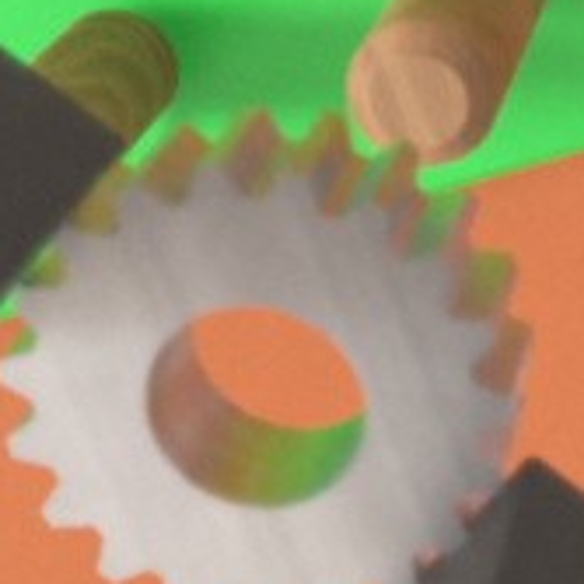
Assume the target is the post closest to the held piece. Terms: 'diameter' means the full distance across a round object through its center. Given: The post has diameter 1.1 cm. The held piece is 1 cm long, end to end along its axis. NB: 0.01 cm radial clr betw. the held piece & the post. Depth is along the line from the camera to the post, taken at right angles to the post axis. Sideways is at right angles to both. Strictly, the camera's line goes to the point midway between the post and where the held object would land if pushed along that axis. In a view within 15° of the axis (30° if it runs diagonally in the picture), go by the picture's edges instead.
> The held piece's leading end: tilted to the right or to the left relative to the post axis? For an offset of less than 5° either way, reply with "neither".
neither
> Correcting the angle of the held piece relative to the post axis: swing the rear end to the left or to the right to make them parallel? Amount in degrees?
0°
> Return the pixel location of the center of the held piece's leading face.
(295, 334)
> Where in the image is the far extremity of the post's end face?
(397, 143)
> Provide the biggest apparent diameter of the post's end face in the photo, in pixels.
100 px
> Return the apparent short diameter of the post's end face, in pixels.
92 px
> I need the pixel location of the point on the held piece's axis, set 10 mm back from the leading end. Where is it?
(256, 407)
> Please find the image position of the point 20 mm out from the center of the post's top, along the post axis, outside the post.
(370, 192)
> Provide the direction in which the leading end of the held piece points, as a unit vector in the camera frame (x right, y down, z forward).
[0.00, -0.41, 0.91]
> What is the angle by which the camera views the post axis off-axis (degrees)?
19°
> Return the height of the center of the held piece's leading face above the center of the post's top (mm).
44.2 mm
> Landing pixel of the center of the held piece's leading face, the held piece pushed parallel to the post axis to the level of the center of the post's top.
(419, 102)
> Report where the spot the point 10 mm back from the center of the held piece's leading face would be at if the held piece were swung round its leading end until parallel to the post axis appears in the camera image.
(256, 407)
